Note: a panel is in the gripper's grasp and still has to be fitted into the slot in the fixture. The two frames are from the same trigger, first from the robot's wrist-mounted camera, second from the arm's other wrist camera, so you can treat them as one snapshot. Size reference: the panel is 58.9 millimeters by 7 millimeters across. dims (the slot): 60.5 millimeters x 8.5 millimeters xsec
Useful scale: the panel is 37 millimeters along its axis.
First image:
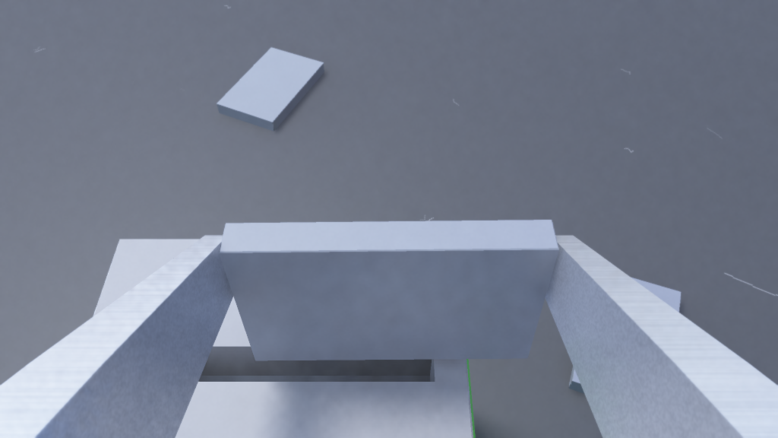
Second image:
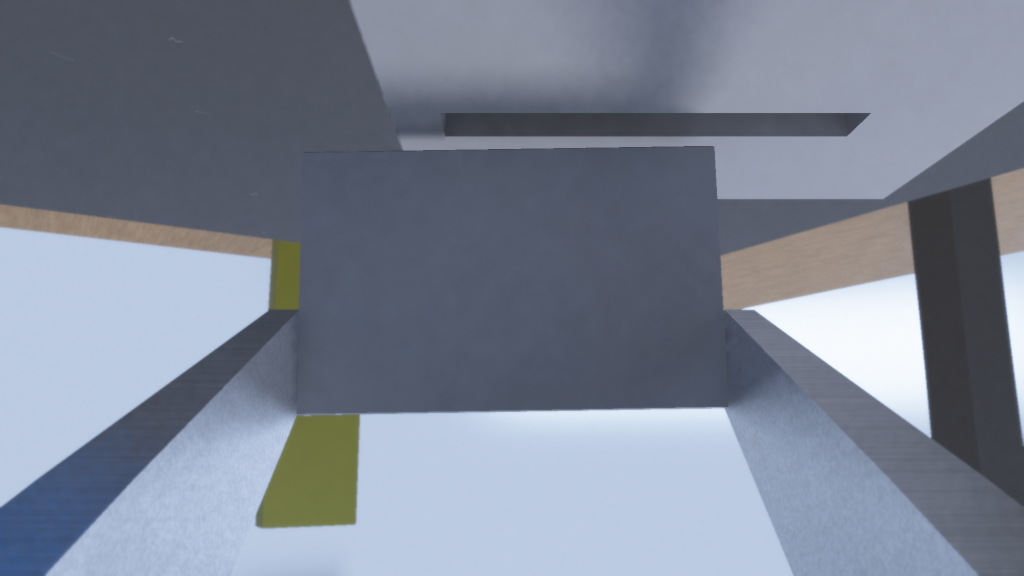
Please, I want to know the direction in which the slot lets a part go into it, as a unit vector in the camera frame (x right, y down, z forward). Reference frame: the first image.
[0.00, 0.64, 0.77]
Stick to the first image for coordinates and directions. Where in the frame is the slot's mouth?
(298, 363)
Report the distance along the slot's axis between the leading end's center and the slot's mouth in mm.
3.9 mm
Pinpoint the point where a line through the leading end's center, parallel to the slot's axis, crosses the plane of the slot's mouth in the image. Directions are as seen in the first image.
(391, 354)
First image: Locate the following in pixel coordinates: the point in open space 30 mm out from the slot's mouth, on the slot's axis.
(280, 289)
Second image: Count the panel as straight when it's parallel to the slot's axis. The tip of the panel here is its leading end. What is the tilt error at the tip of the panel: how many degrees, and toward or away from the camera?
3.0° toward the camera
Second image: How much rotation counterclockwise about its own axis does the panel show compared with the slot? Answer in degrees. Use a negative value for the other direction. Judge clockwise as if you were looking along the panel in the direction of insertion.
0.0
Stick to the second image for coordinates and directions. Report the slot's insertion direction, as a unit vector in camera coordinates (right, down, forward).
[0.00, -0.98, 0.20]
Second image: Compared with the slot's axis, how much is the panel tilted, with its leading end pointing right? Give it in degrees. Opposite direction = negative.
-0.7
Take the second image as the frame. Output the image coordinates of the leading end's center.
(508, 156)
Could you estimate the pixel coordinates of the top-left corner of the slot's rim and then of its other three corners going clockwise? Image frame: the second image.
(440, 113), (871, 113), (847, 136), (445, 136)
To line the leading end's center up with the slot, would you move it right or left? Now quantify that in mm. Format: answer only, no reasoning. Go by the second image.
20.8 mm right
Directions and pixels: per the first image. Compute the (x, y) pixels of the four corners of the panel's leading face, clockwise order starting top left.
(260, 333), (522, 331), (527, 359), (255, 361)
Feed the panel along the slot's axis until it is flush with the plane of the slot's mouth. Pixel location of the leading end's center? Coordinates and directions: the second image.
(508, 131)
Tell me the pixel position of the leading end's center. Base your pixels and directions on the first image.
(391, 346)
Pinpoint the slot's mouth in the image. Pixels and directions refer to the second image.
(650, 125)
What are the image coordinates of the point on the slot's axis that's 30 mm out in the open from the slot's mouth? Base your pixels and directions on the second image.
(658, 329)
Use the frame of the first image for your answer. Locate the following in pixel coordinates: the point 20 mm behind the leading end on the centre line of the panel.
(389, 292)
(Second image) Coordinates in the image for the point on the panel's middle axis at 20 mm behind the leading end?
(510, 290)
